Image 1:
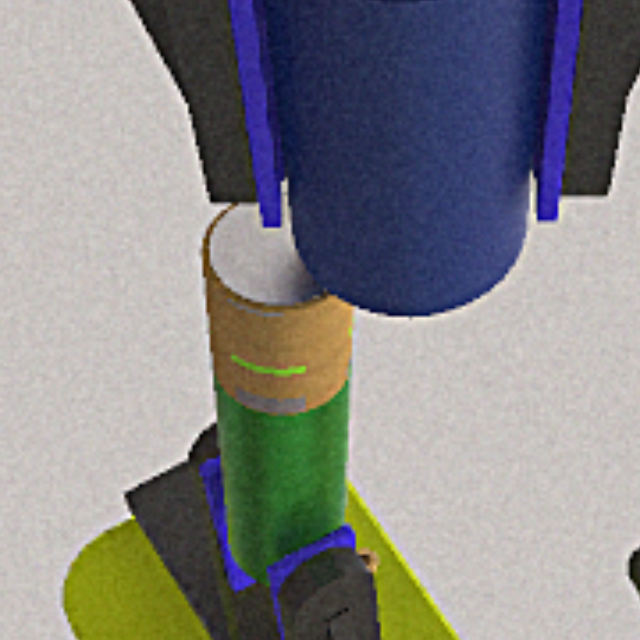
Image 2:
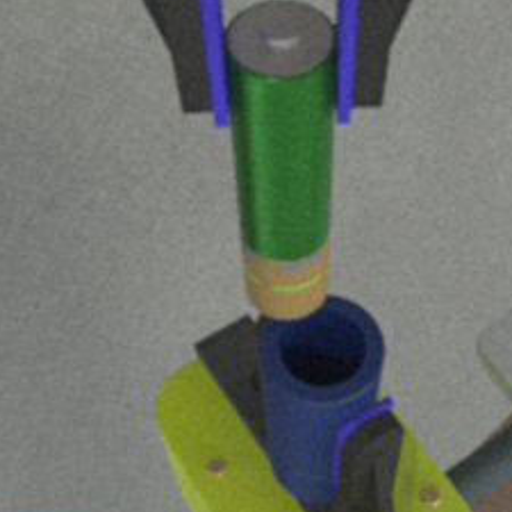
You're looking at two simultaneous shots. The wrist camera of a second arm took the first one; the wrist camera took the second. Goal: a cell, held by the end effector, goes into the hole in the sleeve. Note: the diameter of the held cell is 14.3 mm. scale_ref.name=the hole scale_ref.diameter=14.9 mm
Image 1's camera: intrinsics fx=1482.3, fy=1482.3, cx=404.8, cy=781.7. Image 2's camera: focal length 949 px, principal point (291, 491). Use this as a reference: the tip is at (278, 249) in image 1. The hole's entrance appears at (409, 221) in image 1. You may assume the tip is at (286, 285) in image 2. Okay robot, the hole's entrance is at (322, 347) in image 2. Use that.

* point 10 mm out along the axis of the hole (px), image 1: (410, 293)
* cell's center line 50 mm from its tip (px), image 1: (286, 539)
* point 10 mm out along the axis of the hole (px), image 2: (323, 317)
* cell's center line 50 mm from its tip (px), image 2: (280, 37)
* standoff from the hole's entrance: 2.7 mm
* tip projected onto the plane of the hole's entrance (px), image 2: (286, 294)
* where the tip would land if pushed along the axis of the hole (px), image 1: (276, 228)

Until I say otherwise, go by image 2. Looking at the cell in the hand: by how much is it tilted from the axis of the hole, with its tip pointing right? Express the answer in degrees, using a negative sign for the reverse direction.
0

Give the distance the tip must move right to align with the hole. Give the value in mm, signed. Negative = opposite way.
6.2

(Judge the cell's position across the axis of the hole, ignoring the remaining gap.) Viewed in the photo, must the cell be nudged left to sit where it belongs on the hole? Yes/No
No

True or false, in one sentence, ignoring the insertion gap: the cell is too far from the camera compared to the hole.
True, it is too far from the camera.

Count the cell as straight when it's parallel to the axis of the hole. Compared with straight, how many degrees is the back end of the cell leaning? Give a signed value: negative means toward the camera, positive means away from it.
+5°

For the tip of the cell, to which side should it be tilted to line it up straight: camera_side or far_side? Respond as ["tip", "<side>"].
["tip", "far_side"]
